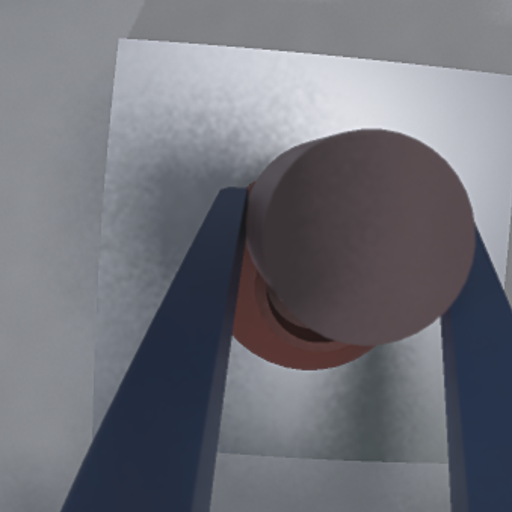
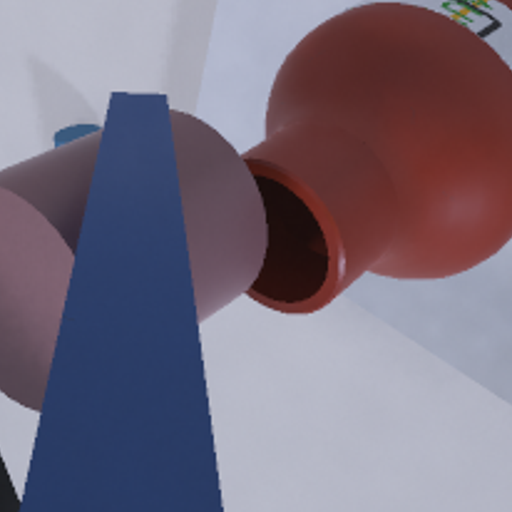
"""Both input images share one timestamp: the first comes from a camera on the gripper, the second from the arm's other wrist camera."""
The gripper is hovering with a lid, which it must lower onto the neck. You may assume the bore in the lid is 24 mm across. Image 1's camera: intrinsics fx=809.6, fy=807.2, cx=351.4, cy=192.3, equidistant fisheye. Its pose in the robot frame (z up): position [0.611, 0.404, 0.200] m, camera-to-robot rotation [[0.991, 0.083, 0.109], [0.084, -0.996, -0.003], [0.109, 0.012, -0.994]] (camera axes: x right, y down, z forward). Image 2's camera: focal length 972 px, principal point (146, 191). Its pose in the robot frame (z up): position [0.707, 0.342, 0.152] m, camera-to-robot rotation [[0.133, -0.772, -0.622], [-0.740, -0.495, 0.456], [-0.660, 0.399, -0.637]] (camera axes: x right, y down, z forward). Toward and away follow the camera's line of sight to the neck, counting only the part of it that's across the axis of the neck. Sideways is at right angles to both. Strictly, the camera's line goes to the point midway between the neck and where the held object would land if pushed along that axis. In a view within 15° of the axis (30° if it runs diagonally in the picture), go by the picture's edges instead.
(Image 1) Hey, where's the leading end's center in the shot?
(328, 223)

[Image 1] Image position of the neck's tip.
(321, 289)

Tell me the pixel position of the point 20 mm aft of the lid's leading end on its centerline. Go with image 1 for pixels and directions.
(353, 232)

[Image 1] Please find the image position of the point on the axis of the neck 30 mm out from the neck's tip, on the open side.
(336, 318)

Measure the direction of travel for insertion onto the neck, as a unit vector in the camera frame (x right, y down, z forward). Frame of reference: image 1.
[-0.11, -0.01, 0.99]

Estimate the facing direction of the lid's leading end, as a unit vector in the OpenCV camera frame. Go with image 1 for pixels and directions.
[-0.21, -0.02, 0.98]

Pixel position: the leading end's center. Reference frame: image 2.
(181, 208)

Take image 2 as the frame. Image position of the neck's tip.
(267, 239)

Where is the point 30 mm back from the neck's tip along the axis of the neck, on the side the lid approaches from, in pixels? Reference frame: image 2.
(115, 352)

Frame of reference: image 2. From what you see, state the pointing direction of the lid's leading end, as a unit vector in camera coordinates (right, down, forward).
[0.64, -0.32, 0.70]

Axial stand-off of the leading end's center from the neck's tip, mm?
4.3 mm

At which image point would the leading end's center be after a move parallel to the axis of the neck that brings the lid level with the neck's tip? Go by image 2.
(200, 196)

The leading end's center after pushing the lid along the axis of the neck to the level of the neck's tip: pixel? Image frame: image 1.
(326, 222)

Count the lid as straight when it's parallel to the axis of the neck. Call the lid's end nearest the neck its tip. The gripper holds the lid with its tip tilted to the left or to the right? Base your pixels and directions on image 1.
The tip is tilted to the left.

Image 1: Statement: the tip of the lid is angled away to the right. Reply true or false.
false

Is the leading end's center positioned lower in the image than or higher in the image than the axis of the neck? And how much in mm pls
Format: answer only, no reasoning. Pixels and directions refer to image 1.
Higher, 11.7 mm

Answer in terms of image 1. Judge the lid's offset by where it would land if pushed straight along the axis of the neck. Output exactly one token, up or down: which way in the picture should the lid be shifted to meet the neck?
down
